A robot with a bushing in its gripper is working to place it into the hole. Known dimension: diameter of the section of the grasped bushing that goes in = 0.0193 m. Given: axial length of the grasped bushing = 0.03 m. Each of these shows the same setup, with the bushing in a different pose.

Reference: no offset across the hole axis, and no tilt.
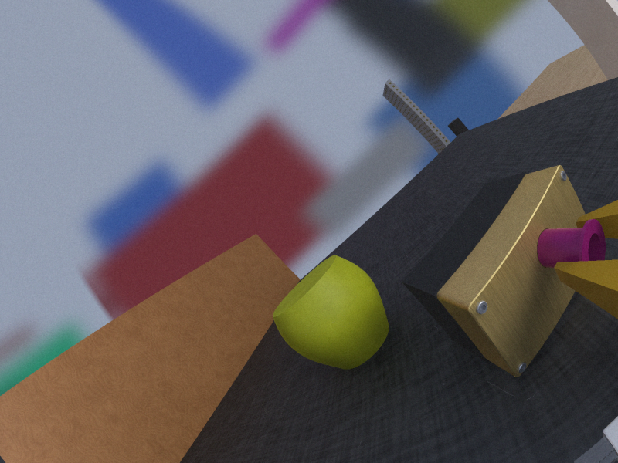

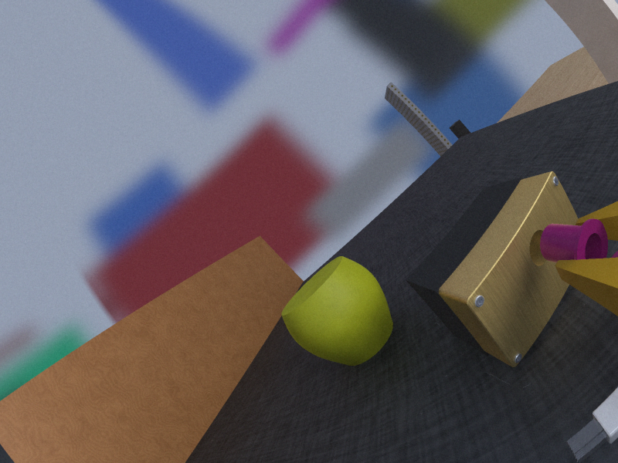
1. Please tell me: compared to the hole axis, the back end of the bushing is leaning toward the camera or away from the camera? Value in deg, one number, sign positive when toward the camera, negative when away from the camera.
9
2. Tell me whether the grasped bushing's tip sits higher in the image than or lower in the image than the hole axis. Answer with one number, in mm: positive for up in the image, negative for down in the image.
3
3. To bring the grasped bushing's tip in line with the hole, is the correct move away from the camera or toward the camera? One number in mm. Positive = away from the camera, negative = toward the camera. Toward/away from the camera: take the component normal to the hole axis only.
4
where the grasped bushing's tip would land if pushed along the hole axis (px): [536, 242]
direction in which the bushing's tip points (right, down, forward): [0.11, -0.08, 0.99]

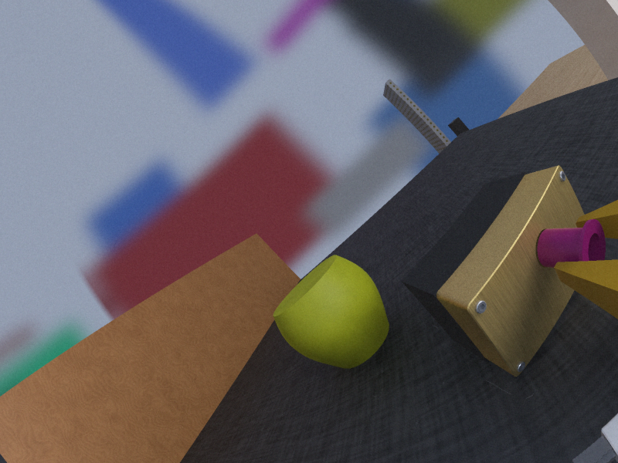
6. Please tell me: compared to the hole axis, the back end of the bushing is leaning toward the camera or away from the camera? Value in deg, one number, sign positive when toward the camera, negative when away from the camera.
0
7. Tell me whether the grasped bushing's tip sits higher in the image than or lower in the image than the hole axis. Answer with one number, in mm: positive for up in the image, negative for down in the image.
0
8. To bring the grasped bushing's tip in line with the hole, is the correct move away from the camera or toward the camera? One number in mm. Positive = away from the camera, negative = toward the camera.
0
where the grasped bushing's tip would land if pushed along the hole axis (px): [546, 247]
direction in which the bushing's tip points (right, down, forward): [-0.05, 0.01, 1.00]

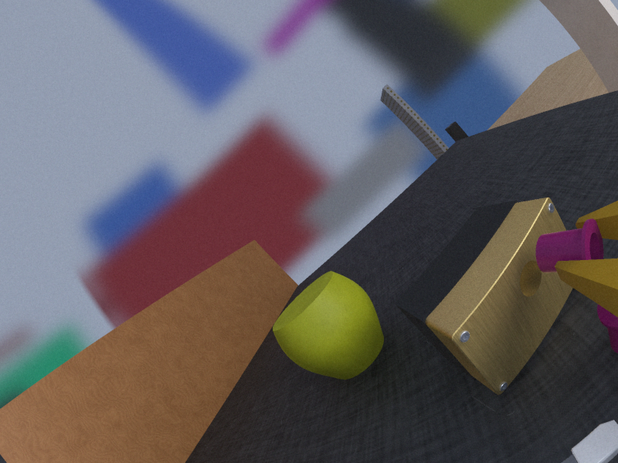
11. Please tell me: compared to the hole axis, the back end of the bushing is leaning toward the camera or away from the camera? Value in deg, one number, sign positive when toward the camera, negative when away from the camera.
-5
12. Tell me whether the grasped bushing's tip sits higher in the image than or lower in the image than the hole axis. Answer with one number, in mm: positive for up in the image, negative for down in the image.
14
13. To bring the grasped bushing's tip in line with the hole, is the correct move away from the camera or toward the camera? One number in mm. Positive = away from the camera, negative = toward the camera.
4
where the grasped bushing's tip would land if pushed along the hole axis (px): [529, 252]
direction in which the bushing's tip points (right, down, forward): [-0.16, 0.11, 0.98]

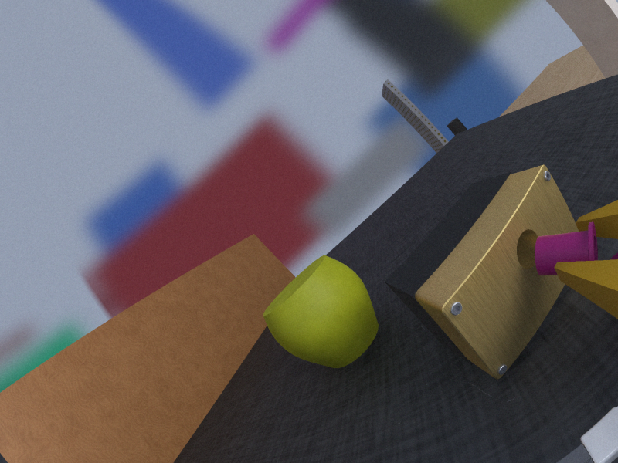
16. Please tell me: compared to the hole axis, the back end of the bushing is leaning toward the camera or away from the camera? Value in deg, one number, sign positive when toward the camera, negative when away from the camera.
-21
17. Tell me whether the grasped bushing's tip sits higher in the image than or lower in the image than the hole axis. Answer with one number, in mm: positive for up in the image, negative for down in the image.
-3
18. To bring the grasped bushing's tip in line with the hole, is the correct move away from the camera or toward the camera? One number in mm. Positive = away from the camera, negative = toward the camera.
-3
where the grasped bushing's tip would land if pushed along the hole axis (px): [532, 255]
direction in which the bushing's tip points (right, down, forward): [-0.41, 0.10, 0.91]

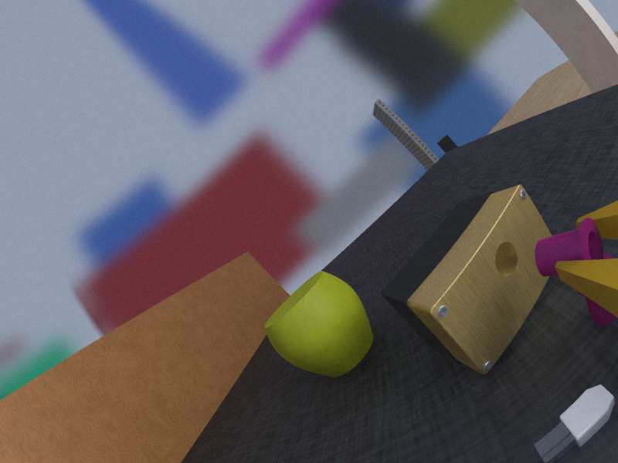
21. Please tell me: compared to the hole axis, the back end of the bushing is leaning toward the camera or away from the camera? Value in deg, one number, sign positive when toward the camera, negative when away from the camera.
-3
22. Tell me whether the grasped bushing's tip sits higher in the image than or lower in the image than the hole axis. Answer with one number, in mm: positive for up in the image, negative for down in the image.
1
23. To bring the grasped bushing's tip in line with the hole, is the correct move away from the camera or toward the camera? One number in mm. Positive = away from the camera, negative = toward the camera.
-2
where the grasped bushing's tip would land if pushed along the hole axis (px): [508, 258]
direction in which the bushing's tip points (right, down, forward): [-0.14, 0.20, 0.97]

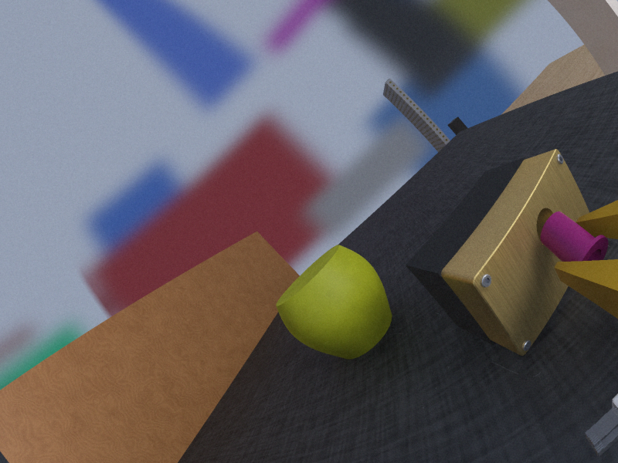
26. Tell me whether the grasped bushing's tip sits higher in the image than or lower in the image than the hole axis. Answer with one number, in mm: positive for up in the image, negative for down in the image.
-1
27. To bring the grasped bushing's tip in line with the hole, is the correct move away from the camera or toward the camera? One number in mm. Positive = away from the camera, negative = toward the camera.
2
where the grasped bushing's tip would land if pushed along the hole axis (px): [545, 228]
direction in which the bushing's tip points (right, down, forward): [-0.05, -0.51, 0.86]

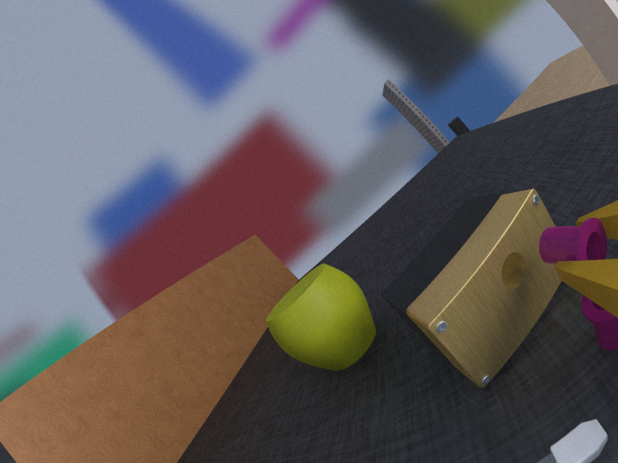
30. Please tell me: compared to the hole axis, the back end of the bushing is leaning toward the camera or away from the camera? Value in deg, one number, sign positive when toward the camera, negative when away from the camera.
6
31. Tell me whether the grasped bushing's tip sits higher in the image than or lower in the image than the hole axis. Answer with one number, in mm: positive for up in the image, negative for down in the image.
15
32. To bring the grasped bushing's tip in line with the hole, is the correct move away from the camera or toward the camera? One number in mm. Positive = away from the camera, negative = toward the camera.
-11
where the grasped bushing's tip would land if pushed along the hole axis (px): [529, 244]
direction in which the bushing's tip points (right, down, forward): [0.05, -0.01, 1.00]
